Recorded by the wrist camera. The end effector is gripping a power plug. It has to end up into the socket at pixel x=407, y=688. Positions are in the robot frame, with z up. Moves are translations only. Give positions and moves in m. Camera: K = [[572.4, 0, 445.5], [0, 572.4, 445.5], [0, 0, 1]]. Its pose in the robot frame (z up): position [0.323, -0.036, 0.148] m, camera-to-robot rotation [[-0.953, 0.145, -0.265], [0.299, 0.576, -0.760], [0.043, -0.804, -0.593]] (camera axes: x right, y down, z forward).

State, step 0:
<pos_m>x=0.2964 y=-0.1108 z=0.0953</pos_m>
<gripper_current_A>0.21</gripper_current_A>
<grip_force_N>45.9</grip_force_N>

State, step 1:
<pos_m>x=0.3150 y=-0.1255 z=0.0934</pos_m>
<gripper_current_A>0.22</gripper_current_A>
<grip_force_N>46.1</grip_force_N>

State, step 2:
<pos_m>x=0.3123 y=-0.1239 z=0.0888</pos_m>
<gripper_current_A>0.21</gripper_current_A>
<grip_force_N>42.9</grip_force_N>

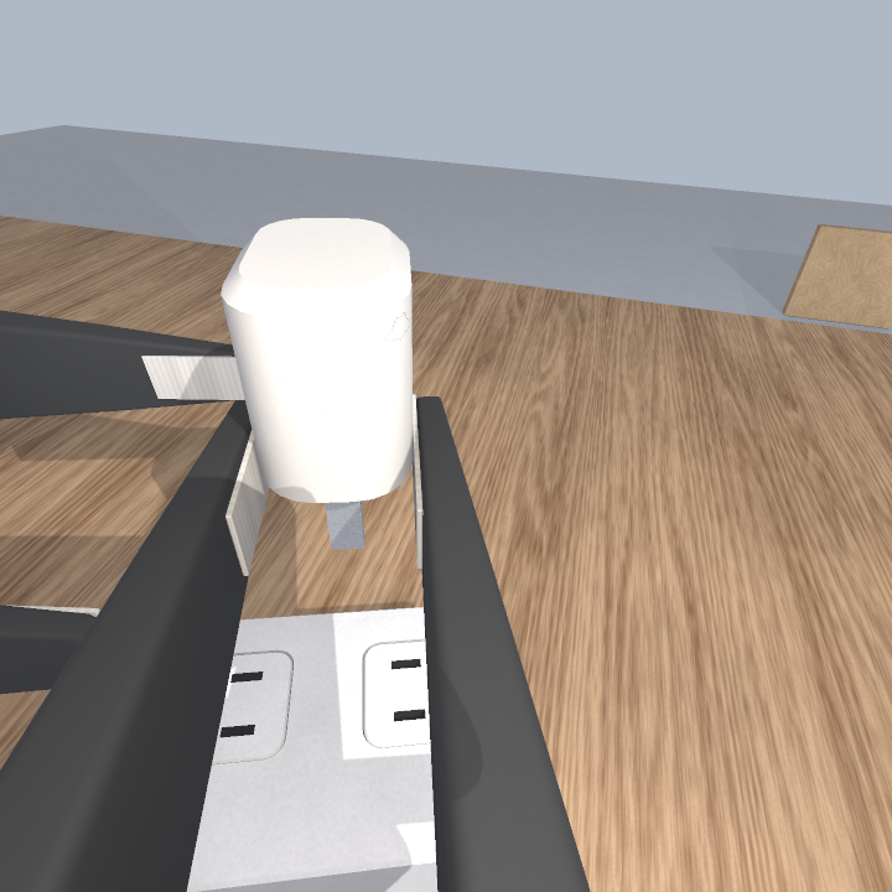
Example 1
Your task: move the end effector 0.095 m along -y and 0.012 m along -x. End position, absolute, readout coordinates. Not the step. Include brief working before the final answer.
Now at x=0.3123 y=-0.1239 z=0.0888
Move by x=-0.0120 y=-0.0950 z=0.0000
x: 0.3123 - 0.0120 = 0.3003
y: -0.1239 - 0.0950 = -0.2189
z: 0.0888 + 0.0000 = 0.0888
=> x=0.3003 y=-0.2189 z=0.0888
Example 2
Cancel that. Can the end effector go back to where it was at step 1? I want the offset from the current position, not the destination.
x=0.0027 y=-0.0016 z=0.0046
